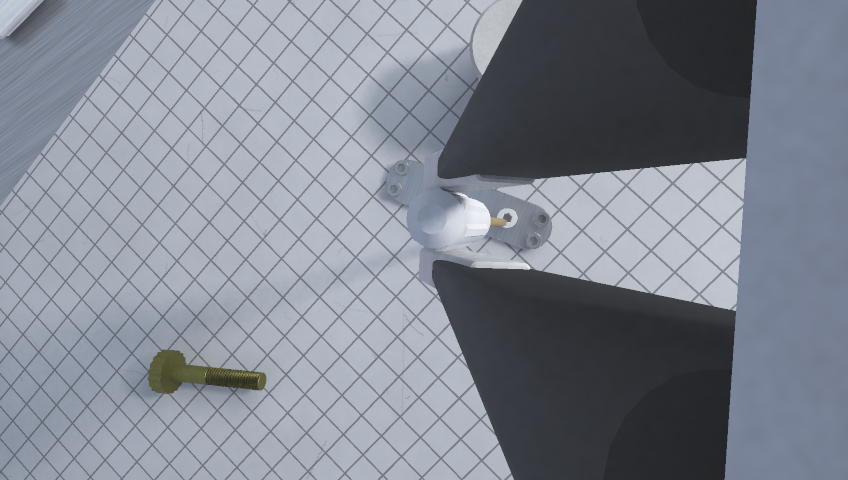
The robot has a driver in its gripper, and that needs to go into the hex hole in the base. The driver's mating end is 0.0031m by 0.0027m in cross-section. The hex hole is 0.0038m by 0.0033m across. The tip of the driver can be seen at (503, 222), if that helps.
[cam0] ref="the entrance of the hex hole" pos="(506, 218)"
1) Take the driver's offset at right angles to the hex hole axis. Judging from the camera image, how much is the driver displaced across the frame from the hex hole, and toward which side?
1.3 mm toward the left

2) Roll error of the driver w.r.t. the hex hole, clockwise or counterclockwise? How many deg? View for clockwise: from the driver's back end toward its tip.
Unclear from this view: somewhere between 7° clockwise and 23° counterclockwise. A closer look or another angle would help.

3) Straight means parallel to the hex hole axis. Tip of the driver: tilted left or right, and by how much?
Right by 2°

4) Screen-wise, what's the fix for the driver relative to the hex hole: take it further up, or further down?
Take it further up on the screen.

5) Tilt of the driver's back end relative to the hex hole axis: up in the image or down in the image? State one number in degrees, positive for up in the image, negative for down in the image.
+1
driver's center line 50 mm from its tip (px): (486, 221)
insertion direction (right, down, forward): [0.20, -0.03, 0.98]
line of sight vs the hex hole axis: 4°
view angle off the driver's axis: 6°
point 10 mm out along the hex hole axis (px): (505, 218)
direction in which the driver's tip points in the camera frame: [0.23, -0.02, 0.97]

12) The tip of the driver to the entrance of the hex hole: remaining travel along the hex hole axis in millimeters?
Can't tell exactly when looking along the axis: about 0 to 21 mm. A side view would settle it.
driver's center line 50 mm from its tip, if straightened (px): (492, 223)
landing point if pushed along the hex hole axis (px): (503, 222)
